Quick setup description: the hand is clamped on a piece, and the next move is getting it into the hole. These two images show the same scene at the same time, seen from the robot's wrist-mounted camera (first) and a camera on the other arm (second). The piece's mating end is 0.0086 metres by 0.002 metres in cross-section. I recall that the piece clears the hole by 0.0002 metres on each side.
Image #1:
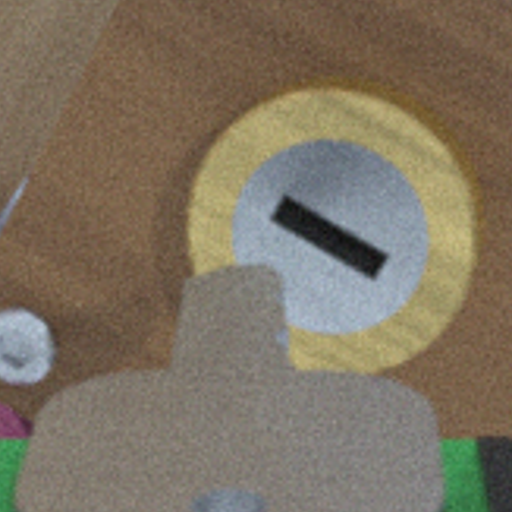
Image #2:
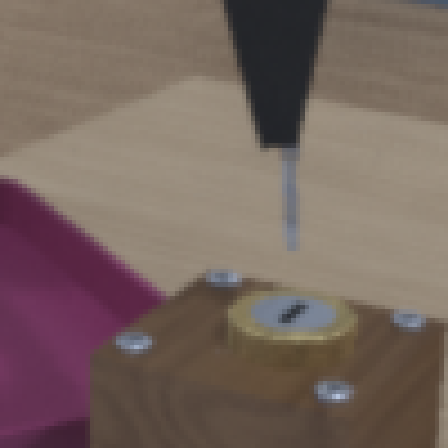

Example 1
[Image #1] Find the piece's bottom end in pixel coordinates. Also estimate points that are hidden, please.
(250, 277)

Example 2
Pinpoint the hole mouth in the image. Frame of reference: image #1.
(329, 237)

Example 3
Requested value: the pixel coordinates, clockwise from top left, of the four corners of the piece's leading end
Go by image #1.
(231, 263), (269, 263), (269, 291), (232, 291)

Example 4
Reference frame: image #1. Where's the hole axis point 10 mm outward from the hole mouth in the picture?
(306, 273)

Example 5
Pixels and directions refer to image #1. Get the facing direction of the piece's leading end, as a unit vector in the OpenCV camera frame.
[0.00, -0.36, 0.93]

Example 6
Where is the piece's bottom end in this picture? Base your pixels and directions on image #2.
(292, 246)

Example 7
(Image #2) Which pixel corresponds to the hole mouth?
(292, 313)

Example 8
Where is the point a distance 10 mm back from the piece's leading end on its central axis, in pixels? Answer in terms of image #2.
(290, 195)

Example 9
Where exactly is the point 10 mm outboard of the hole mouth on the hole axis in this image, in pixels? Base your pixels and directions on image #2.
(295, 258)

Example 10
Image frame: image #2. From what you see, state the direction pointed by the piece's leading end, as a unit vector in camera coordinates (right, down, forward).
[0.02, 0.88, 0.48]

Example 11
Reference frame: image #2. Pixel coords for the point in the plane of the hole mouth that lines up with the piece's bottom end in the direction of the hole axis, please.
(289, 304)

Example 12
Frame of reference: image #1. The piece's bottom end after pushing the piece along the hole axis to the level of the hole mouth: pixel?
(278, 239)

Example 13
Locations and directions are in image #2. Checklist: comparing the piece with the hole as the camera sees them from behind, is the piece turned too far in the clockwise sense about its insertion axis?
No

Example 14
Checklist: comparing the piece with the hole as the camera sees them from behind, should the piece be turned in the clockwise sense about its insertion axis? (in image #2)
Yes

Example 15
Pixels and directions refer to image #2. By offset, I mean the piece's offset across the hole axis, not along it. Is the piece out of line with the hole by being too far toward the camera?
No

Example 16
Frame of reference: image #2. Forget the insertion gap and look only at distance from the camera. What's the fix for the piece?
Move it toward the camera.

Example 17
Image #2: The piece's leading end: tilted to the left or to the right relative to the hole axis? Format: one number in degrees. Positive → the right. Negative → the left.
4

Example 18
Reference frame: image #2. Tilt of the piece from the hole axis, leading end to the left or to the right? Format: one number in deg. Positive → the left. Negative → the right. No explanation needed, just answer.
-4

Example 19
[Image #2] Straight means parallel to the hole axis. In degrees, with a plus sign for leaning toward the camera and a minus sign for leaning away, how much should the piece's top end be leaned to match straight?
-10°
